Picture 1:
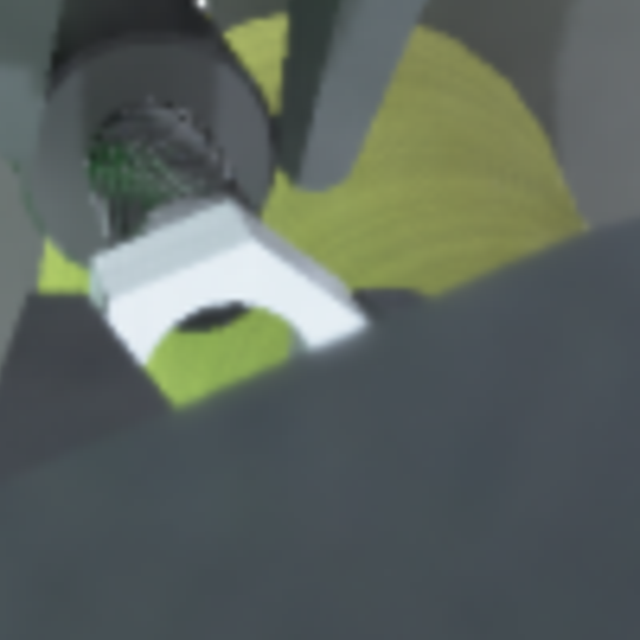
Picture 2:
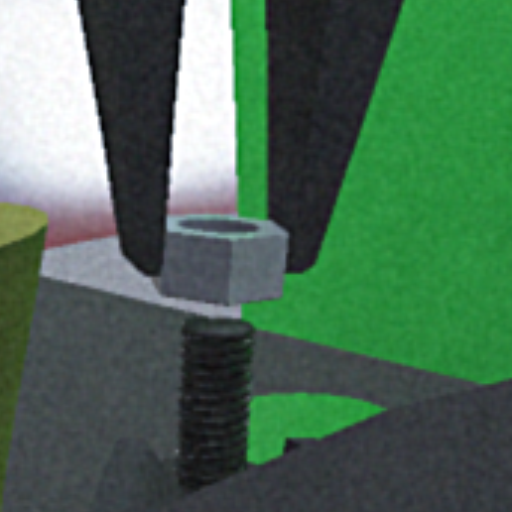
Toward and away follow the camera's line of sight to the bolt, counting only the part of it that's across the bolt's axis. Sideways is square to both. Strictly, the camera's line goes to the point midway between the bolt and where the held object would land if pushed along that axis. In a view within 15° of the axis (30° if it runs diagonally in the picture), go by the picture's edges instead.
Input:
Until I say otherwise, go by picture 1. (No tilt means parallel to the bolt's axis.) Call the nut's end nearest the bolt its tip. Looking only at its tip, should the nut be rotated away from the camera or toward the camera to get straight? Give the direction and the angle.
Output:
Toward the camera, 2°
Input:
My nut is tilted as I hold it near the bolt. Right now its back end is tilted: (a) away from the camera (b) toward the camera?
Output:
b
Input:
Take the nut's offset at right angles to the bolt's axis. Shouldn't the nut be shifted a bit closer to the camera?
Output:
Yes
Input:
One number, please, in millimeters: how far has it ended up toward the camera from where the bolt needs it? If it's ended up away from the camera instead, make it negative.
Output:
-2.3 mm
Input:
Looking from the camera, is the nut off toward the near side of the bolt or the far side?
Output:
Far side
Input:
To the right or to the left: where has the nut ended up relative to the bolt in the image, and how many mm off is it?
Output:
To the left, 1.3 mm
